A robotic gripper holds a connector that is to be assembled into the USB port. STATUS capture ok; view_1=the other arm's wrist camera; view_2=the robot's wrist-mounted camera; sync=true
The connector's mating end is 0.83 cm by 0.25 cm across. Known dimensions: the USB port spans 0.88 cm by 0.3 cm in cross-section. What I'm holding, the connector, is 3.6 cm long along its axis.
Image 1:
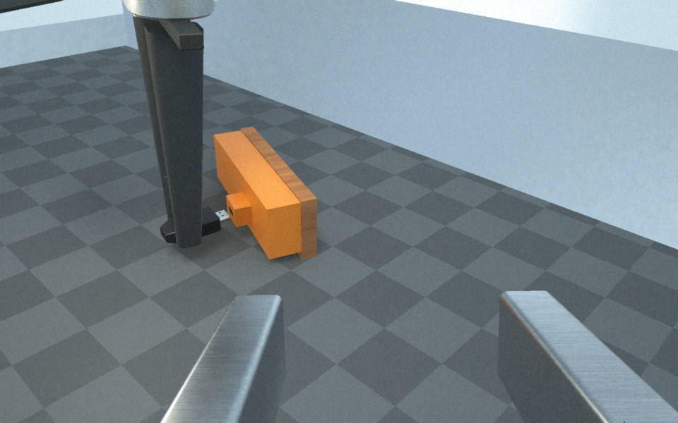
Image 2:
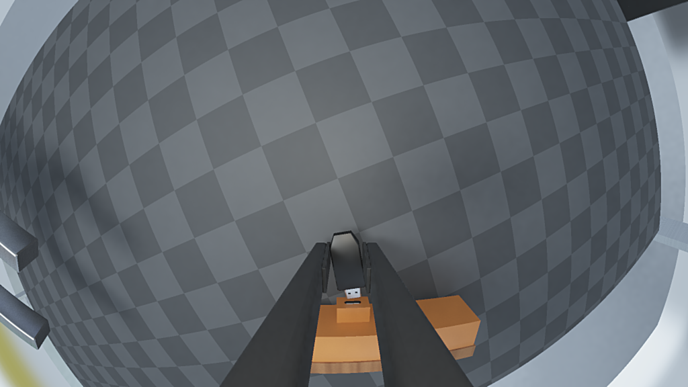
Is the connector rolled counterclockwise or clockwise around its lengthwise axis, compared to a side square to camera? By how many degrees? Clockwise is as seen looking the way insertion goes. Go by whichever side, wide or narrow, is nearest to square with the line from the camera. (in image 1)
Unclear from this view: probably between 48° clockwise and 17° clockwise. I'd look again from closer, or from another side.

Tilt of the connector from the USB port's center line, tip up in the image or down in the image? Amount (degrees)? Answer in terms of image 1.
Up, 6°

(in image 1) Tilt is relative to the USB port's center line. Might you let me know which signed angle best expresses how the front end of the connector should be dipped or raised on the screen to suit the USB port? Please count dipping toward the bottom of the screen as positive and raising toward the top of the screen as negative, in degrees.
+6°

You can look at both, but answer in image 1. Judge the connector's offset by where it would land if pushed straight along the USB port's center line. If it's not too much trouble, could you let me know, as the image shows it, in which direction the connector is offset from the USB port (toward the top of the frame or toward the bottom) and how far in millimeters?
Toward the bottom of the frame, 1.3 mm

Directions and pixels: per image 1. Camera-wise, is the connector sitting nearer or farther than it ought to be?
farther

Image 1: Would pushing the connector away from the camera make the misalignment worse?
Yes

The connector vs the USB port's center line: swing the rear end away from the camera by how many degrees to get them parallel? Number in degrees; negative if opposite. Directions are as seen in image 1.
7

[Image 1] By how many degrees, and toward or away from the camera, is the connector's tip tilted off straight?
7 degrees, away from the camera.
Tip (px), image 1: (227, 214)
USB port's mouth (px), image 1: (230, 211)
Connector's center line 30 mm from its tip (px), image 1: (174, 231)
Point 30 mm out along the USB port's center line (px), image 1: (175, 222)
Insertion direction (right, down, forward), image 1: [0.91, -0.20, 0.38]
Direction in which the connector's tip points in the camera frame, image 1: [0.83, -0.30, 0.48]
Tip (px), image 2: (353, 297)
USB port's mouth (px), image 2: (352, 302)
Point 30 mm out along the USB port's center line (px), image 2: (353, 249)
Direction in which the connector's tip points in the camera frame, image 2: [0.16, 0.98, 0.12]
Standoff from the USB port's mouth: 2.1 mm
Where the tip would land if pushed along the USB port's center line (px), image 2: (353, 300)
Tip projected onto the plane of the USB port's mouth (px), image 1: (230, 213)
